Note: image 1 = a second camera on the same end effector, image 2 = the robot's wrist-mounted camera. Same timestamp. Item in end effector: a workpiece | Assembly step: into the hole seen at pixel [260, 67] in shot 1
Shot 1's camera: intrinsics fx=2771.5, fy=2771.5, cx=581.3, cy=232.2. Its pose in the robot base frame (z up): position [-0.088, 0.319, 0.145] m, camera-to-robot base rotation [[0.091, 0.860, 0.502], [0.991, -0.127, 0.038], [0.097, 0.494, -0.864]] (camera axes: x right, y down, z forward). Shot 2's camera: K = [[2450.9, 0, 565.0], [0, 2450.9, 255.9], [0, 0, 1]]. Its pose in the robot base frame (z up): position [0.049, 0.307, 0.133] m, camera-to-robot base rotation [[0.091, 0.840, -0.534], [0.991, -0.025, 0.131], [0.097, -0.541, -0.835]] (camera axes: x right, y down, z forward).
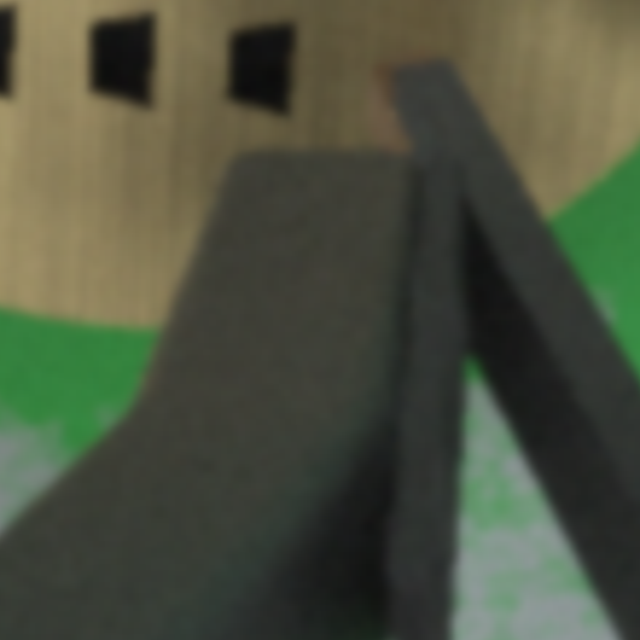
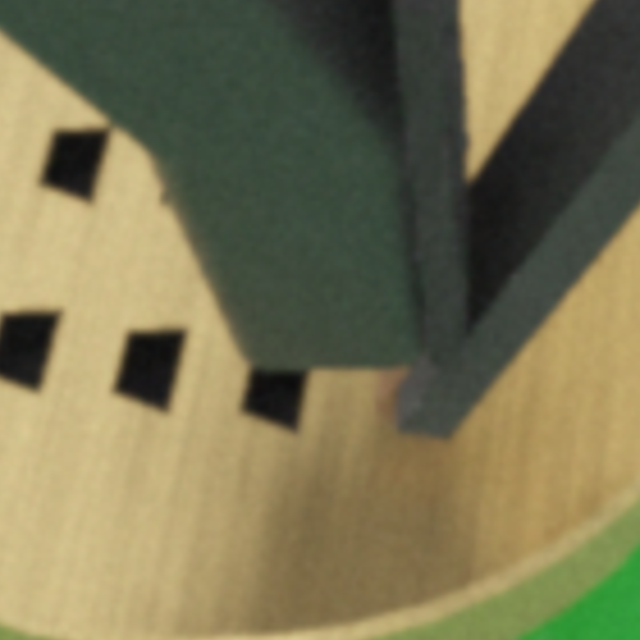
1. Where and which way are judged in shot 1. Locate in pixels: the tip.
(396, 92)
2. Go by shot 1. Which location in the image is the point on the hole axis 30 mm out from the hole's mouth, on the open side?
(258, 364)
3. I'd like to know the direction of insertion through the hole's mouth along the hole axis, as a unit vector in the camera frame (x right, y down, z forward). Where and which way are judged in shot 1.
[-0.10, -0.49, 0.86]
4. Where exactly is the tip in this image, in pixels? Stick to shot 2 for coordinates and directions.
(402, 389)
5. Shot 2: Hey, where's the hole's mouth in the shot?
(276, 385)
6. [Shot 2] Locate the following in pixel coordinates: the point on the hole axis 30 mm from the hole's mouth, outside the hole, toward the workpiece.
(274, 71)
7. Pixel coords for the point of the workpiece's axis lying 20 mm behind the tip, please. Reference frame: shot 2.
(514, 239)
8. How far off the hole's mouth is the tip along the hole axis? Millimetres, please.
1.8 mm
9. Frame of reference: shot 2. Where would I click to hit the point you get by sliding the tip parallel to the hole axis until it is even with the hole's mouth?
(400, 405)
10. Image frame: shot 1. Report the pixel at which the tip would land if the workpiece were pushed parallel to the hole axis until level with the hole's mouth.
(395, 77)
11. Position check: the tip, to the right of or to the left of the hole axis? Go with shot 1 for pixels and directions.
right
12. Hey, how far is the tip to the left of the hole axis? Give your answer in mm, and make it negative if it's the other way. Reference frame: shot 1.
-7.2
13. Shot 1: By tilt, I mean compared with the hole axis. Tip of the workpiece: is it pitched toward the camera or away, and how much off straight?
Toward, 6°
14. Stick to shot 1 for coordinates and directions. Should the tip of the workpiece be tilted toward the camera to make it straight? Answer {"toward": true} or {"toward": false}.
{"toward": false}
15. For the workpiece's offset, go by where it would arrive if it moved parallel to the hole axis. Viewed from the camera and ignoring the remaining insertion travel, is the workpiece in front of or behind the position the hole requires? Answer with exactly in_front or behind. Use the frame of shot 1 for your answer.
behind
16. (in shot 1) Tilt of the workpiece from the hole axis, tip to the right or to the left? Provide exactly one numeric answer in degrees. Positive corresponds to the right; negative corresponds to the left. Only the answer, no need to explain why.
-14
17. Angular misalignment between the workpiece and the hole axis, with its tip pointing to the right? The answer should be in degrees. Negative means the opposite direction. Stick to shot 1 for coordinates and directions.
-14
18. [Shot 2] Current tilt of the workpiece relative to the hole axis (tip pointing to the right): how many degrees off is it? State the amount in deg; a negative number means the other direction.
-14
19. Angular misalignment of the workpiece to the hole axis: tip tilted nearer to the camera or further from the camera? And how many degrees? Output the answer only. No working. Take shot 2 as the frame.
6 degrees further
